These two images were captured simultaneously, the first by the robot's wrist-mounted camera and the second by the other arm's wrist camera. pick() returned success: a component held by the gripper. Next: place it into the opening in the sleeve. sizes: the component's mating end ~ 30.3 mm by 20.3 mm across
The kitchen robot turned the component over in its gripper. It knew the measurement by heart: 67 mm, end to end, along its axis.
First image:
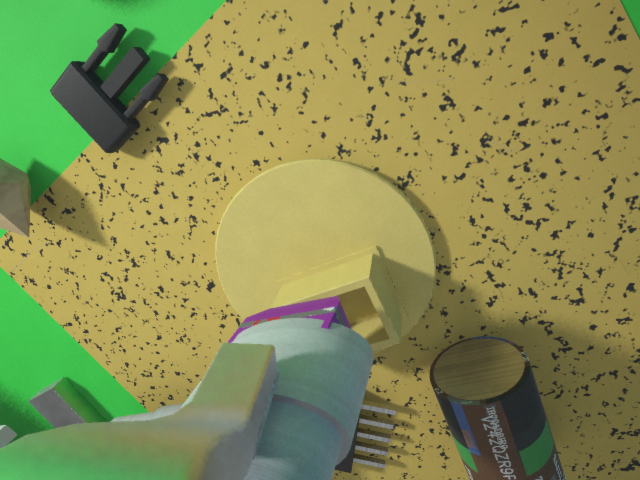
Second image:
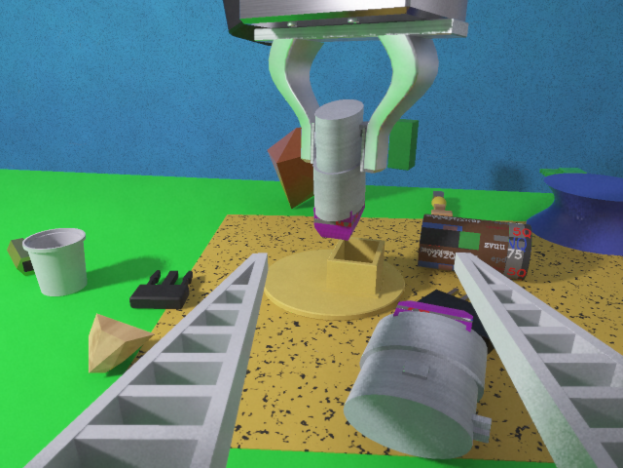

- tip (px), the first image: (312, 323)
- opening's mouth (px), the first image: (334, 326)
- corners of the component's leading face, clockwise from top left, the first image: (270, 308), (337, 295), (355, 339), (289, 348)
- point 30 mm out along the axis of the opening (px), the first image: (317, 391)
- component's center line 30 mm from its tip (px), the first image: (273, 398)
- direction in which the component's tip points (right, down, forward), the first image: [0.29, -0.42, 0.86]
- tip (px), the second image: (340, 229)
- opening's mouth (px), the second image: (357, 249)
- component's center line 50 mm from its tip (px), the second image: (340, 142)
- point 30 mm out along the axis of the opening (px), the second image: (359, 198)
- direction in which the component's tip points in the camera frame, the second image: [0.03, 0.88, 0.48]
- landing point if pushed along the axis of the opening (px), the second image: (339, 248)
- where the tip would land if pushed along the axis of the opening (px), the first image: (319, 302)
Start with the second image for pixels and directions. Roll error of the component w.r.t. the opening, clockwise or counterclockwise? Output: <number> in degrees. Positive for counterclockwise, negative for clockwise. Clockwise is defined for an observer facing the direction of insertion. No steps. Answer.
-4
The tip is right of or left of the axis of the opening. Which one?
left
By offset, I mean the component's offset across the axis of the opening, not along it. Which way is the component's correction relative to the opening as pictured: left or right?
Right
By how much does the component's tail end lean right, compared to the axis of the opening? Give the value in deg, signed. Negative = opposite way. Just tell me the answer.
-2
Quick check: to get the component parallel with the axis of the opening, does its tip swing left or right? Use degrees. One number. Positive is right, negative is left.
-2
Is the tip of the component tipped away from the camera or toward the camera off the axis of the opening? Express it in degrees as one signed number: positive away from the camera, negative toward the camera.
7
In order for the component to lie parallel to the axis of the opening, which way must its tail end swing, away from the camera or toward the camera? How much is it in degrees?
away, 7°
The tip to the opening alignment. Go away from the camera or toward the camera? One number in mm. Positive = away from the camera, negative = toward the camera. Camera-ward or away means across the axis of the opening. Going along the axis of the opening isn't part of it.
-0.9
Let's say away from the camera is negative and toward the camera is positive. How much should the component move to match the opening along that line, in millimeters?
+0.9 mm
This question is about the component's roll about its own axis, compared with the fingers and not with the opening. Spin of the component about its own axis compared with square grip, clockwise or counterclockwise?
counterclockwise
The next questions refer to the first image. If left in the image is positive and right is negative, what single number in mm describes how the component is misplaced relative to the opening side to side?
+7.0 mm
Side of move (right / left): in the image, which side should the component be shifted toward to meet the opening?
Right
